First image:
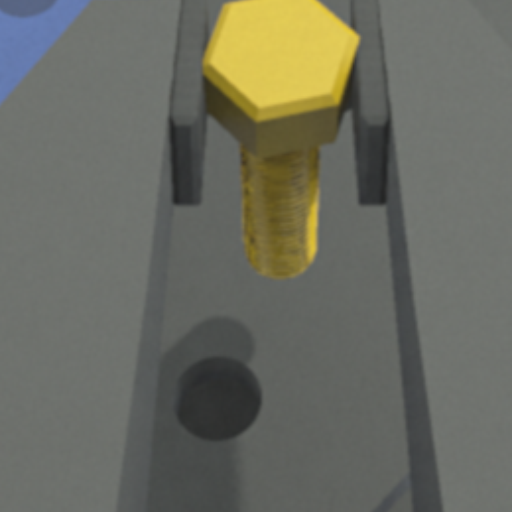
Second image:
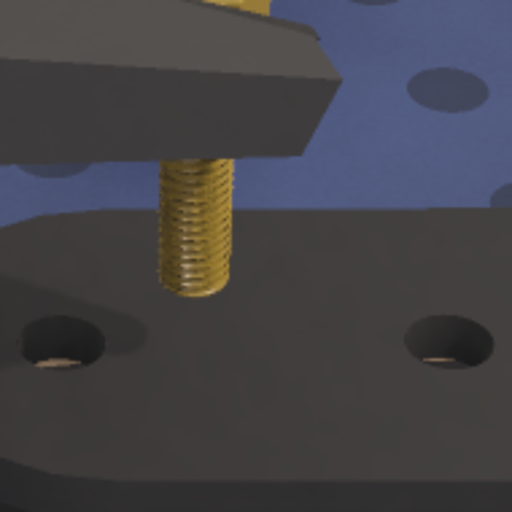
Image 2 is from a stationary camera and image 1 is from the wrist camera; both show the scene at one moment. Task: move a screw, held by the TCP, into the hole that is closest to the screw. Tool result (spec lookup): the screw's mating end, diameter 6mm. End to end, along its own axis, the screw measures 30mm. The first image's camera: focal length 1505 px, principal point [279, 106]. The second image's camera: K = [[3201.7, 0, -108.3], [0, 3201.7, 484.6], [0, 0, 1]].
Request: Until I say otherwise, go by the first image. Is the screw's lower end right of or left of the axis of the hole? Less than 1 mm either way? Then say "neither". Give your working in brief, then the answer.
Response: Lower end at [279, 248], hole at [217, 398]
Gap along the axis ≈ 8.9 mm
Pushed straight in, it lands at [282, 296]
Its miss has a component of 73.9 px right
Scale that way ≈ 11.66 px/mm
Offset = 73.9 / 11.66 = 6.3 mm
=> Right
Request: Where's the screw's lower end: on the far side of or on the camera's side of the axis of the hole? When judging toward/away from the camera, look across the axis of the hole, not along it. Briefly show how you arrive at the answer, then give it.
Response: The first image: lower end at [279, 248], hole at [217, 398]
The second image: lower end at [193, 276], hole at [61, 342]
Let g be the gap along the axis, d the offset away from the first image's camera, and s the offset to the right in the first image
s ≈ 6.3 mm
In the first image it looks 11.2 mm out along the axis: 0.39 g + 0.92 d - 0.06 s = 11.2
In the second image it looks 5.8 mm out along the axis: 0.79 g + 0.26 d - 0.56 s = 5.8
Solving: g = 8.9 mm, d = 8.8 mm
=> Far side
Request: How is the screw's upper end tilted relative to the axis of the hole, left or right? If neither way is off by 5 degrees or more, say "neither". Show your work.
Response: Lower end at [279, 248]
30 mm back along its center line: [279, 51]
If it were straight, that would be at [269, 34]
The difference has a component of 8.3 px right
At about 15.21 px/mm, that's 8.3 / 15.21 = 0.5 mm
Its upper end leans asin(0.5 / 30) = 1° that way, so its lower end points left
=> neither
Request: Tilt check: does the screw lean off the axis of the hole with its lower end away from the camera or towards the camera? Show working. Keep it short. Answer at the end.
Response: Lower end at [279, 248]
30 mm back along its center line: [279, 51]
If it were straight, that would be at [269, 34]
The difference has a component of 17.8 px towards the camera
At about 12.36 px/mm, that's 17.8 / 12.36 = 1.4 mm
Its upper end leans asin(1.4 / 30) = 3° that way, so its lower end points away from the camera
=> Away
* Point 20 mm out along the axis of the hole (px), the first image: [201, 291]
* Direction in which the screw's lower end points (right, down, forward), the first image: [0.00, 0.51, 0.86]
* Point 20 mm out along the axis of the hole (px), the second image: [67, 147]
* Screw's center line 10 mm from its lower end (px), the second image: [195, 179]
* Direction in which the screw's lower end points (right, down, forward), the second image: [0.05, 0.74, 0.67]
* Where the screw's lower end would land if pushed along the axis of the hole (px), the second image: [187, 361]
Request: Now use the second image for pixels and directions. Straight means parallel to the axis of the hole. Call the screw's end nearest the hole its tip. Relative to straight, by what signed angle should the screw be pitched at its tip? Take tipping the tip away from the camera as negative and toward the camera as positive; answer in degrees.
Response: +2°
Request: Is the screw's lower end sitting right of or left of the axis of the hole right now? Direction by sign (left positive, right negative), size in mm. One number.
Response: -10.8
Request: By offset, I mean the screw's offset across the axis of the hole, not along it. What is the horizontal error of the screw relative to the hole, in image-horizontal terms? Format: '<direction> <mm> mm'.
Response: right 10.8 mm
